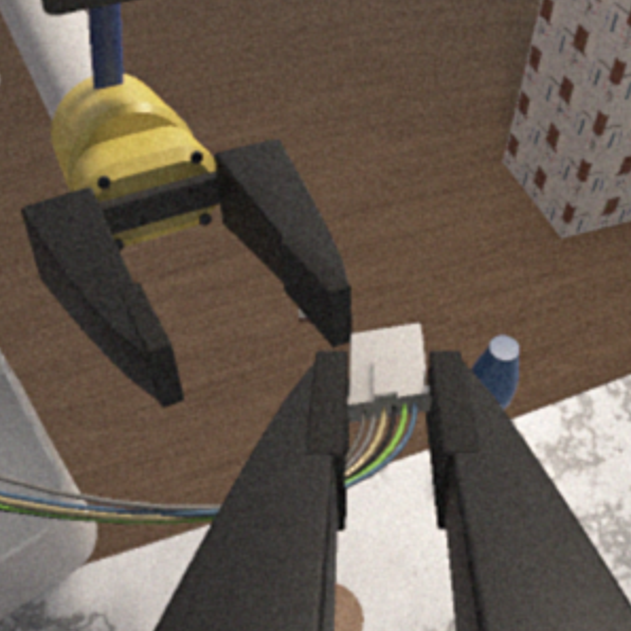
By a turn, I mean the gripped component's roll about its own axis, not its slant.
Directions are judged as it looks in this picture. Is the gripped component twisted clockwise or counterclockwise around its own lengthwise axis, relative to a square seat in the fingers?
Counterclockwise

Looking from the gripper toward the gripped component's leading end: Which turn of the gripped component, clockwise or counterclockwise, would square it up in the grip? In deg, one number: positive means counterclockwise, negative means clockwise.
-12

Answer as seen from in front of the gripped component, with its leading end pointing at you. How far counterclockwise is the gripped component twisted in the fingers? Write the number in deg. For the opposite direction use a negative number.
-12
